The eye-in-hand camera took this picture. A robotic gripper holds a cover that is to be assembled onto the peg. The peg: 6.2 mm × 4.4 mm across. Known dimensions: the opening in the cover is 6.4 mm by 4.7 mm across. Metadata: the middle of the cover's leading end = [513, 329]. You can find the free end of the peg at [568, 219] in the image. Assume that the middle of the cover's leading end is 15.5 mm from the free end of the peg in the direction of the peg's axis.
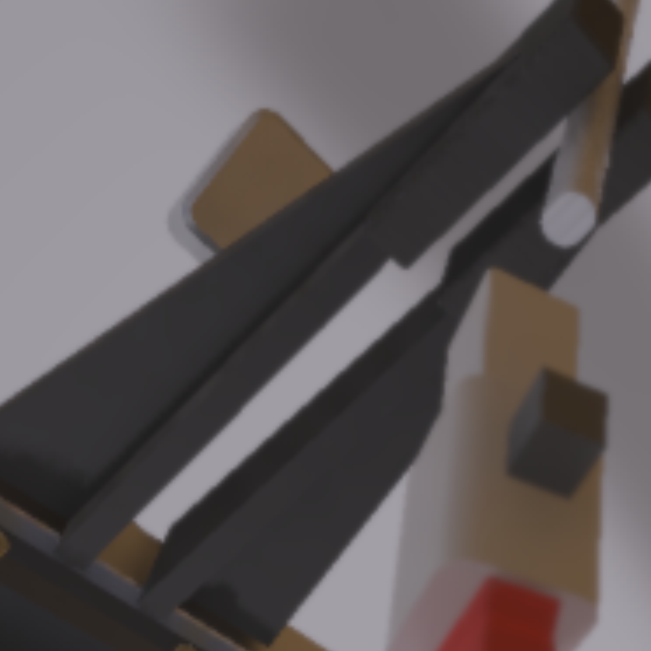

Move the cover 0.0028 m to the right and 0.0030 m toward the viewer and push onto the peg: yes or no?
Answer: No. Swing the cover's rear end 6° to the left and 4° toward the viewer, pivoting on its leading end. Twist it 16° clockwise, as seen from its rear end. Then make that move, and slide it straight on.
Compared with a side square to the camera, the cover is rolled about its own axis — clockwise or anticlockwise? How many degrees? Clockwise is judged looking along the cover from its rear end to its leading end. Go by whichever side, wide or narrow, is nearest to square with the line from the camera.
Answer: Clockwise, 20°
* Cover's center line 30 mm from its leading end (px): [494, 574]
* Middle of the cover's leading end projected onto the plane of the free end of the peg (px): [536, 237]
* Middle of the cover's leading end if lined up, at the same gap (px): [547, 311]
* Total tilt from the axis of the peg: 7°
